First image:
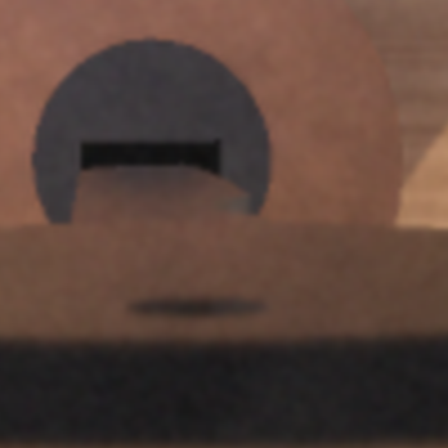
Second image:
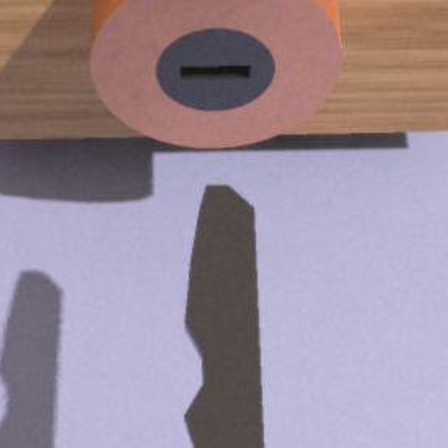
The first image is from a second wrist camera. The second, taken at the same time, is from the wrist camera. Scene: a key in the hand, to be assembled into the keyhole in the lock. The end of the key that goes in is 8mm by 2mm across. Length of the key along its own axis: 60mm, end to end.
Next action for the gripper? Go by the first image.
It's lined up and straight, so slide it straight in.
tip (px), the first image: (159, 184)
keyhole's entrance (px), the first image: (151, 159)
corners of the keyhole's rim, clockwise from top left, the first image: (80, 141), (222, 139), (222, 178), (81, 179)
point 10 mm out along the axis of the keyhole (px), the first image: (154, 174)
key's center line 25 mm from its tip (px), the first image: (171, 239)
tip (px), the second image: (216, 189)
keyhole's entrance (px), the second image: (215, 72)
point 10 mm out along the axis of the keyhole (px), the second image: (216, 143)
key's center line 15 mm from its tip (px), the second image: (219, 313)
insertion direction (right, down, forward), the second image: [0.00, -0.93, 0.36]
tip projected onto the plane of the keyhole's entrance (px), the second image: (214, 72)
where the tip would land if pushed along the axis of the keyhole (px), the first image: (153, 159)

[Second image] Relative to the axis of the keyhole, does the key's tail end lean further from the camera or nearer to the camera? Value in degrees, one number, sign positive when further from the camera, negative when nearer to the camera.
0

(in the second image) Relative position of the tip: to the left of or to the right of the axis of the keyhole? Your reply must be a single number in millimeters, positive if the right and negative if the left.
-0.1

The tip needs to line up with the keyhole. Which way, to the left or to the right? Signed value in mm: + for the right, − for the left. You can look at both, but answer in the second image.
0.1
